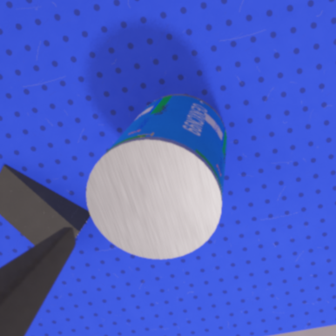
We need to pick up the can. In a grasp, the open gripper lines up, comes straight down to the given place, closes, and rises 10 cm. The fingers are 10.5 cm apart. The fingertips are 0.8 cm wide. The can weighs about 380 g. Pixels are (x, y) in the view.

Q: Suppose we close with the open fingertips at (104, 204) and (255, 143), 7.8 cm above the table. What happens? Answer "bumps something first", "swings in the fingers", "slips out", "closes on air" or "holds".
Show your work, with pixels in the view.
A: Way in: clear.
The fingers overlap it by 3.2 cm from their tips.
Width at the pads: 7.3 cm
Once gripped, the pads press on it head-on.
Weight: about 380 g
Center of mass: (170, 165), 0.2 cm horizontally from the middle of where it's gripped
The pads can hold that.
Answer: holds
